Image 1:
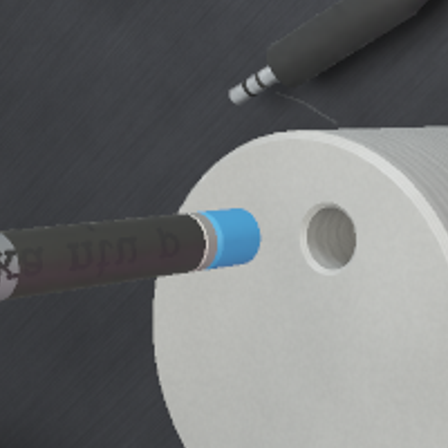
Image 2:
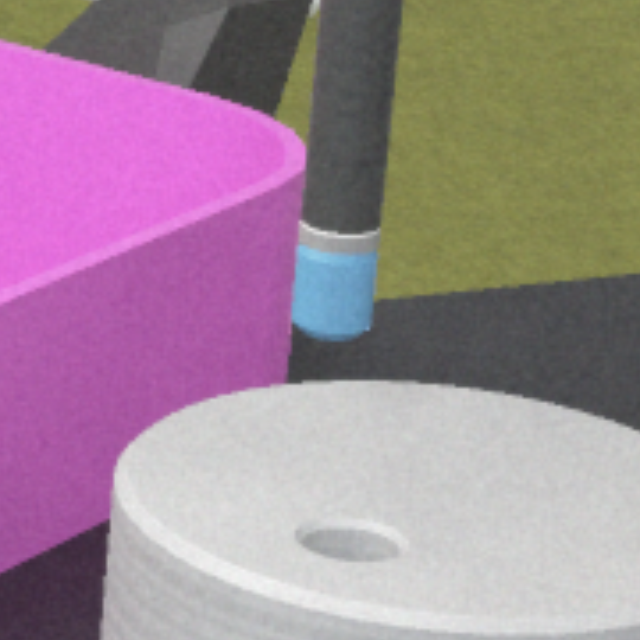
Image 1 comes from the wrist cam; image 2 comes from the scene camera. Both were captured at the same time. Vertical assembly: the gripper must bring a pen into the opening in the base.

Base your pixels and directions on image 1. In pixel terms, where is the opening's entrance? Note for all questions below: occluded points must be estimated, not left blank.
(327, 238)
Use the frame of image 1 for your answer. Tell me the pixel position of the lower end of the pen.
(244, 235)
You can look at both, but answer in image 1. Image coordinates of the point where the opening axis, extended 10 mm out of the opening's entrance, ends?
(282, 245)
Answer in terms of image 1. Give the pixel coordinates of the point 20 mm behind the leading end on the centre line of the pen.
(128, 250)
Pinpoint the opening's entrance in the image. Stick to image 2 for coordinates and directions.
(351, 539)
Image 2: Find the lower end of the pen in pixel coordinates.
(330, 330)
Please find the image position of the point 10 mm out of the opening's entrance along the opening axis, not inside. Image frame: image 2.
(361, 443)
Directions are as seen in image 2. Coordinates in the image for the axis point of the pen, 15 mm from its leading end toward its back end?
(344, 180)
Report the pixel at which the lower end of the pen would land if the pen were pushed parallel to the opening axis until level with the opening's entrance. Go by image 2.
(309, 543)
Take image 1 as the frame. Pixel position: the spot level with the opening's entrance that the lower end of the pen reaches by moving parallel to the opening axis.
(347, 223)
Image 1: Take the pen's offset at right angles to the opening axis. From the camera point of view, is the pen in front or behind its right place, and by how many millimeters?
In front, 4 mm
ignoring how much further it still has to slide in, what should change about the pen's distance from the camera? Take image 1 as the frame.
make it farther
